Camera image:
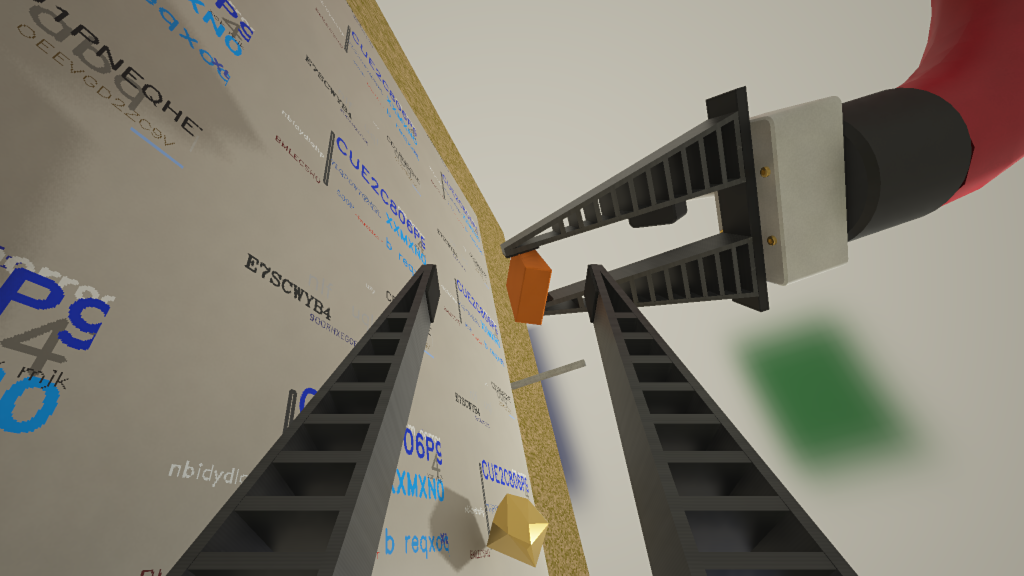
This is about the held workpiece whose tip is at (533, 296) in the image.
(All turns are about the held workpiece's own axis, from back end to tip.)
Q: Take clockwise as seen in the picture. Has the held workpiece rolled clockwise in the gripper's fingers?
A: Yes
